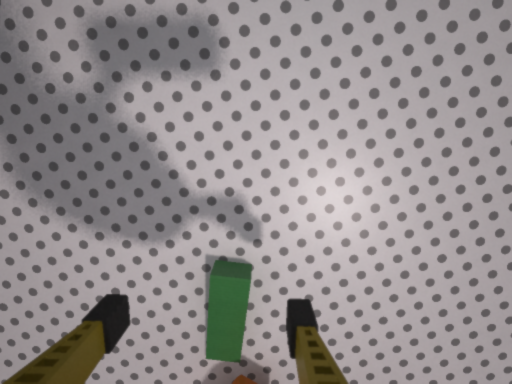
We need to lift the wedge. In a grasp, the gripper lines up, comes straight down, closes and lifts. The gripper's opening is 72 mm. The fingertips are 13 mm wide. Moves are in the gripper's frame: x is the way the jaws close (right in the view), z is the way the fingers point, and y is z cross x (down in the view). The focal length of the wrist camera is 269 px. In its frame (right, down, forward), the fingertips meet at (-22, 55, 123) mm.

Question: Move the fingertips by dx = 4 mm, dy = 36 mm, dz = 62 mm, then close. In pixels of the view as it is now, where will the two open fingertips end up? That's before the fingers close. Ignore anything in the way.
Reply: (179, 300) and (281, 302)

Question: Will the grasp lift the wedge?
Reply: Yes

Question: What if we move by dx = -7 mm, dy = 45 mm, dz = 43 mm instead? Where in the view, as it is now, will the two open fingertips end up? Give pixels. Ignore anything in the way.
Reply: (156, 329) and (266, 332)
